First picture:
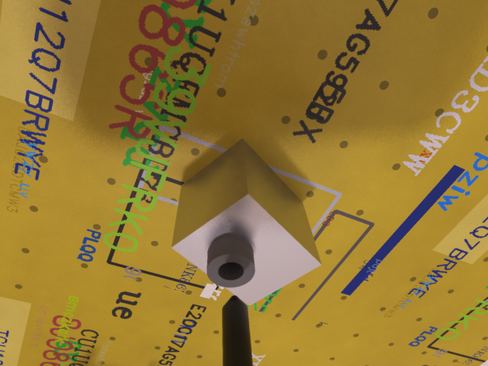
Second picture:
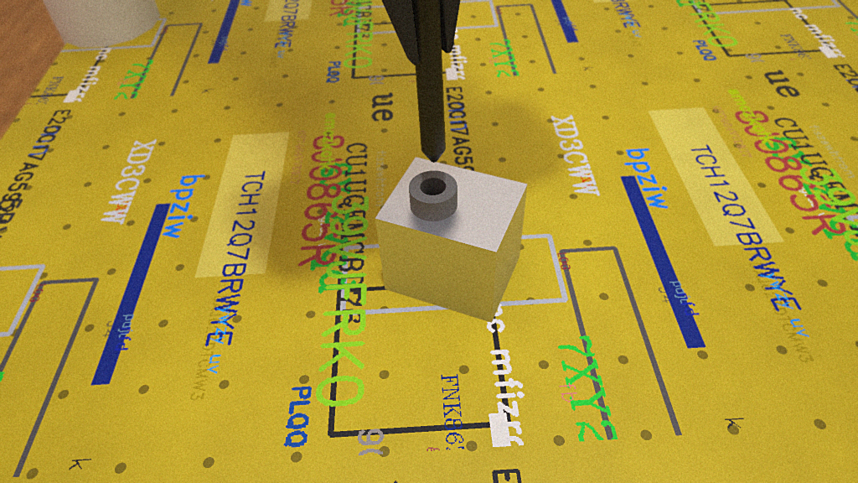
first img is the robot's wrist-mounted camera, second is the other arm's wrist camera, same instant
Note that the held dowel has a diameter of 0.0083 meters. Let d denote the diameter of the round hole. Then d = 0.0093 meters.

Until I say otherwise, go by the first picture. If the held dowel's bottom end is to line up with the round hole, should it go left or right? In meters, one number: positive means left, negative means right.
0.0008
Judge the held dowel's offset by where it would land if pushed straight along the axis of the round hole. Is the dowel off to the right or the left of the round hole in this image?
The right
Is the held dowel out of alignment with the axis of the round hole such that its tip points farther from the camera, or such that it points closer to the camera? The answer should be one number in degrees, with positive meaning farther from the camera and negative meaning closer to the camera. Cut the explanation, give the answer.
3
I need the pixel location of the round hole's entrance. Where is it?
(231, 271)
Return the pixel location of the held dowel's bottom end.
(234, 297)
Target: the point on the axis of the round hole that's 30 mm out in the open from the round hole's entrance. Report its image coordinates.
(233, 350)
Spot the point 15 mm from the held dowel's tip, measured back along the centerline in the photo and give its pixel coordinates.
(236, 337)
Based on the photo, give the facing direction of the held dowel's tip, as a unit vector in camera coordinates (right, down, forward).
[-0.06, -0.51, 0.86]
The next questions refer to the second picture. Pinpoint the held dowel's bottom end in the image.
(434, 160)
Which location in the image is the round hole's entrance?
(433, 186)
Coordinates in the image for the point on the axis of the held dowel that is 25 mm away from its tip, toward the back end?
(430, 95)
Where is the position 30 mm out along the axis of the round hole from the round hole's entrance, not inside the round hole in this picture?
(430, 116)
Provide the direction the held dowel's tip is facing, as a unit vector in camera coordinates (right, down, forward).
[0.05, 0.72, 0.69]
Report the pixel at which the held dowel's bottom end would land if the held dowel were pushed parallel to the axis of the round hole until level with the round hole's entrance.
(435, 185)
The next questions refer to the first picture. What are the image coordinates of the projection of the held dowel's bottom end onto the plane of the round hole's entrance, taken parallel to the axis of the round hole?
(233, 271)
